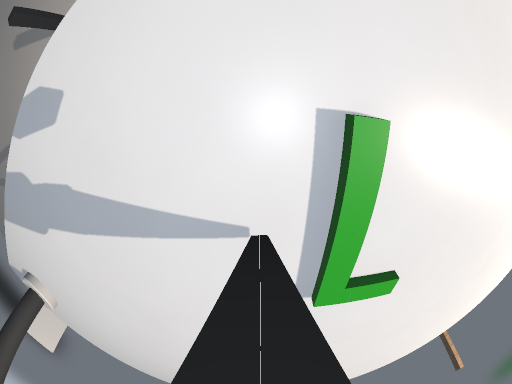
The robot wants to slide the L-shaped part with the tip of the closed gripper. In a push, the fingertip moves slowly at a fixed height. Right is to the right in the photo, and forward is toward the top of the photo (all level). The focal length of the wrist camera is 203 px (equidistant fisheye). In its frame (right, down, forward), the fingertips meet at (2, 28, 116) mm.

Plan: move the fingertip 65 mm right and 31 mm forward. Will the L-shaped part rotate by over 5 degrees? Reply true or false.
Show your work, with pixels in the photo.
The push goes from (259, 239) to (375, 190).
In the photo, it goes mostly right.
The center of mass is at (354, 253).
The push's line passes above the center of mass.
Pushing right, above the center of mass, turns it clockwise.
Answer: true

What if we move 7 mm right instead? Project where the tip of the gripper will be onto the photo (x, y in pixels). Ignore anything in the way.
(271, 238)

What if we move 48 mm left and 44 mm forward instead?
(166, 168)
